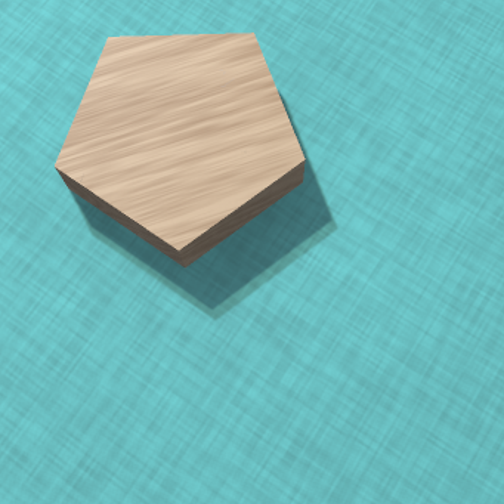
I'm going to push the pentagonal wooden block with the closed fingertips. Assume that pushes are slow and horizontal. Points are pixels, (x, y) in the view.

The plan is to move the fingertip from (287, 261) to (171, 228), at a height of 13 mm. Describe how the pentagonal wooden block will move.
It slides, and turns clockwise by about 20° (seen from above).
